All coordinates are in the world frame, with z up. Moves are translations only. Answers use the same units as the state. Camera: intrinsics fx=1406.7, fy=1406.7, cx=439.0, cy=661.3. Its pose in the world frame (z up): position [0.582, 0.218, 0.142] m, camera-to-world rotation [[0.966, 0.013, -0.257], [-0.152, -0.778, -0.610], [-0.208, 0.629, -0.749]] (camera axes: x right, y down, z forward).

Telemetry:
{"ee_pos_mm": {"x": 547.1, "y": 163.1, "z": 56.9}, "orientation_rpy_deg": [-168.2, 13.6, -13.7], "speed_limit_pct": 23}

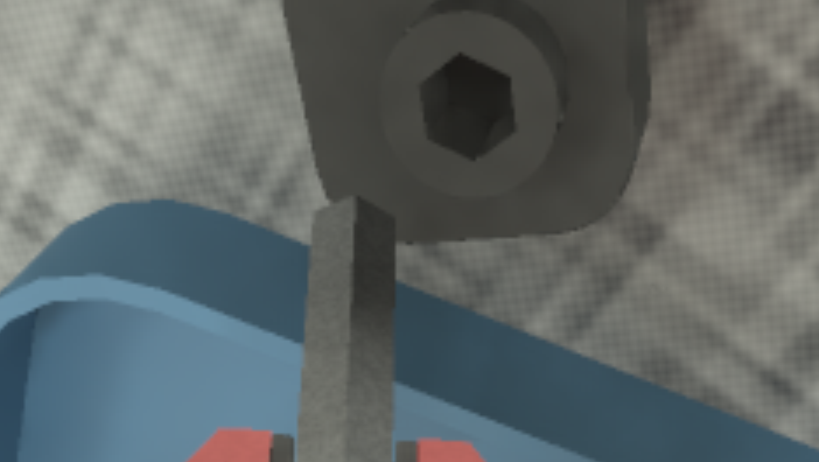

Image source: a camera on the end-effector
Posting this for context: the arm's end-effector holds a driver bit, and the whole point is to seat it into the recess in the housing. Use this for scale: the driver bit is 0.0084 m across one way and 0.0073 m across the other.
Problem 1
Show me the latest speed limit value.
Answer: 23%
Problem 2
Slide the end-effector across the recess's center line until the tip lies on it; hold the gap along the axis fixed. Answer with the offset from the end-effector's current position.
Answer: {"x": 11.2, "y": 8.9, "z": 0.0}
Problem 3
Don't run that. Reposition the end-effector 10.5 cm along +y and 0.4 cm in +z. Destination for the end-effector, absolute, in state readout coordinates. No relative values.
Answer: {"x": 547.1, "y": 268.1, "z": 60.9}
